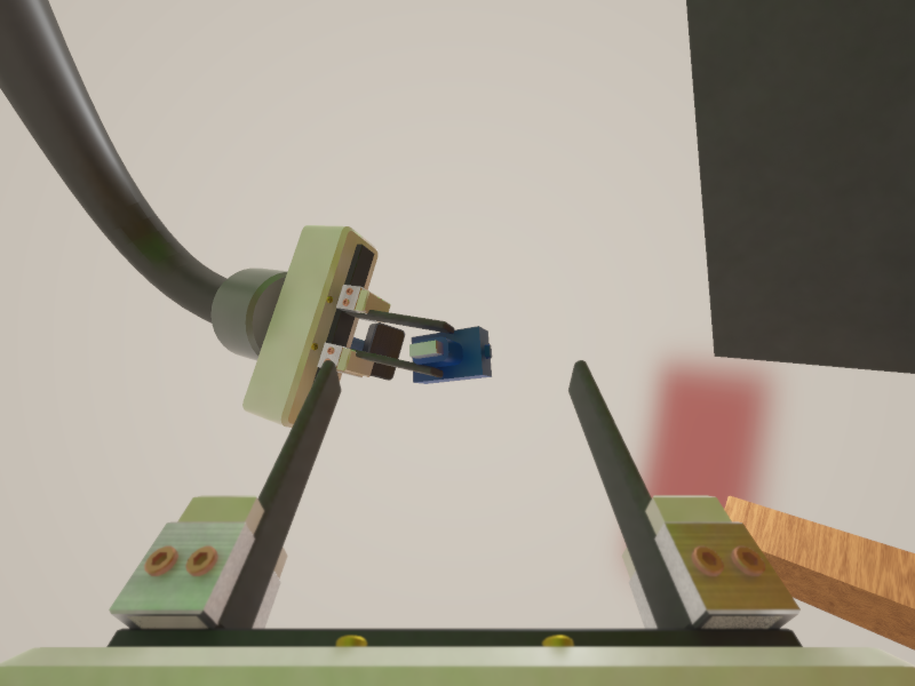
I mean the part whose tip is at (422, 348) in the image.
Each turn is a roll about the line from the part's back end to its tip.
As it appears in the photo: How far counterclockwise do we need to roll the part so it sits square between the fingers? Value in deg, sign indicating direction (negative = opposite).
-18
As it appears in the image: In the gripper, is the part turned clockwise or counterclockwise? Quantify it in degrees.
counterclockwise, 18°
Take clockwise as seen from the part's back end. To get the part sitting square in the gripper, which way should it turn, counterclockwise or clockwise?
counterclockwise
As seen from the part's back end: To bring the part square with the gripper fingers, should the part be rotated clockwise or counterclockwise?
counterclockwise
